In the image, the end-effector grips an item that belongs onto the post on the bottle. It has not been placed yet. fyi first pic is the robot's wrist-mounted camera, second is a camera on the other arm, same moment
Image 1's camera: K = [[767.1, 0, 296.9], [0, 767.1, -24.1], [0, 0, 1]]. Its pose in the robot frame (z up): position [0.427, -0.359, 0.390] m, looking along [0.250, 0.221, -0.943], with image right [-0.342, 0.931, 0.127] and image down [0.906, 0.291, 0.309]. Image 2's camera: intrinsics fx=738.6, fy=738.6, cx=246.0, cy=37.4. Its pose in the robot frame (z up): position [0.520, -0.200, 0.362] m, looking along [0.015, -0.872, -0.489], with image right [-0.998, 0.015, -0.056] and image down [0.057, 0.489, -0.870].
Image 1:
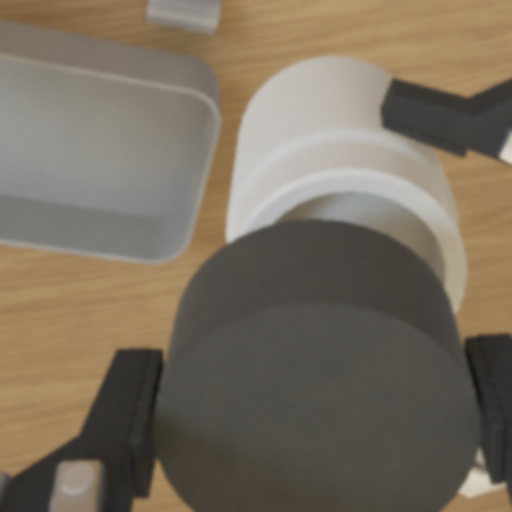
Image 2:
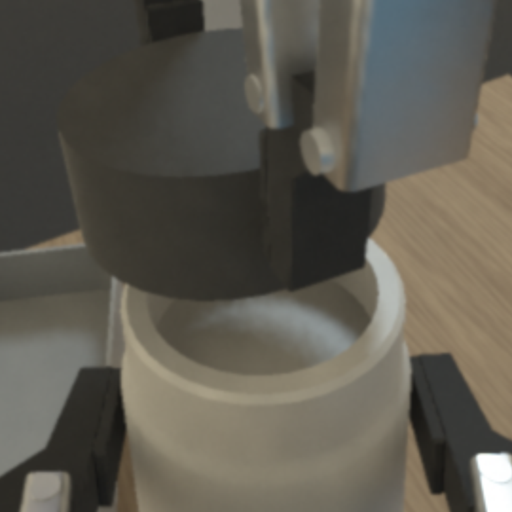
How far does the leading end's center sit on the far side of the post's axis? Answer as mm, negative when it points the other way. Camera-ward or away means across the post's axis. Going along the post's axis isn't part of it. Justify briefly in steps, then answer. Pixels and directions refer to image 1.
Image 1: leading end at (314, 338), post at (347, 279)
Image 2: leading end at (232, 195), post at (261, 284)
Let g be the gap along the axis, d the offset away from image 1's camera, and s the offset to the right in image 1
s ≈ -7.6 mm
In image 1 it looks 9.9 mm out along the axis: 0.59 g + 0.8 d + 0.03 s = 9.9
In image 2 it looks 15.4 mm out along the axis: 0.76 g - 0.27 d - 0.59 s = 15.4
Solving: g = 14.9 mm, d = 1.6 mm
=> 1.6
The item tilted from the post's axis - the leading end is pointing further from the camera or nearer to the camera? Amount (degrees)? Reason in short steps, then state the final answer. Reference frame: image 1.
If it were straight, the item would be seen about 40° from end-on
It's seen about 43° from end-on
Its rear end leans 43 - 40 = 3° further from the camera, so its leading end points nearer to the camera
=> Nearer, 3°
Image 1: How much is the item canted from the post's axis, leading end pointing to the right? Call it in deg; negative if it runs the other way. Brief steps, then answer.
Leading end at (314, 338)
20 mm back along its center line: (316, 427)
If it were straight, that would be at (318, 422)
The difference has a component of 2.2 px to the left
At about 5.94 px/mm, that's 2.2 / 5.94 = 0.4 mm
Its rear end leans asin(0.4 / 20) = 1° that way, so its leading end points to the right
=> 1
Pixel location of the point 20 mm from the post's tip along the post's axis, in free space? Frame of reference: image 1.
(355, 347)
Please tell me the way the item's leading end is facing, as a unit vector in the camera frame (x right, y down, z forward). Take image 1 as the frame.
[0.01, -0.31, 0.95]
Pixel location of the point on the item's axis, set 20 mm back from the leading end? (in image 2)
(220, 97)
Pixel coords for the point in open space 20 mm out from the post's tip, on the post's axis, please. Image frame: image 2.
(257, 189)
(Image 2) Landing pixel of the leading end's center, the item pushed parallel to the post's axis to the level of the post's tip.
(236, 262)
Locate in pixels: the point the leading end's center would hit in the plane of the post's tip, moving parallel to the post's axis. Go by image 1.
(312, 288)
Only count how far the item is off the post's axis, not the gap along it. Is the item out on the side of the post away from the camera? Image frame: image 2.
Yes
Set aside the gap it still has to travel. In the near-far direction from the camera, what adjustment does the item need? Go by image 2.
Move it nearer the camera.
